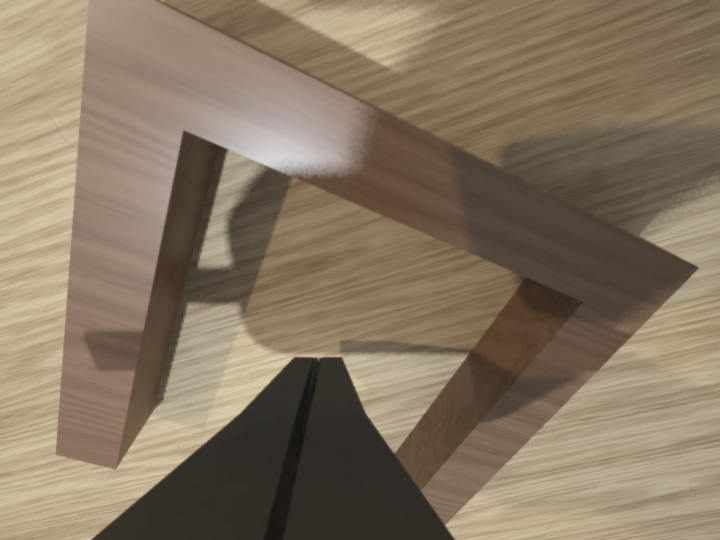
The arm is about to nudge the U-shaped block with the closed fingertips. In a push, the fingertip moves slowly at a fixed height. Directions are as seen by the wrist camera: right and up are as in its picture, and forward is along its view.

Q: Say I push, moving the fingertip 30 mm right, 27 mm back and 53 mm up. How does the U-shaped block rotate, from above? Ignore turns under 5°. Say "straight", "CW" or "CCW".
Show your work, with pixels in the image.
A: The push goes from [319, 366] to [471, 104].
In the image, it goes mostly up.
The center of mass is at [349, 309]. Projected to the push's height, it's at [349, 316].
The push's line passes through the center of mass.
Pushing up, through the center of mass, slides it with almost no turn.
Answer: straight

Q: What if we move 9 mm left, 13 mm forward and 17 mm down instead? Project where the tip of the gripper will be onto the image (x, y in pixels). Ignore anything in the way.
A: [293, 414]

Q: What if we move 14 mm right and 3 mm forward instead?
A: [373, 363]
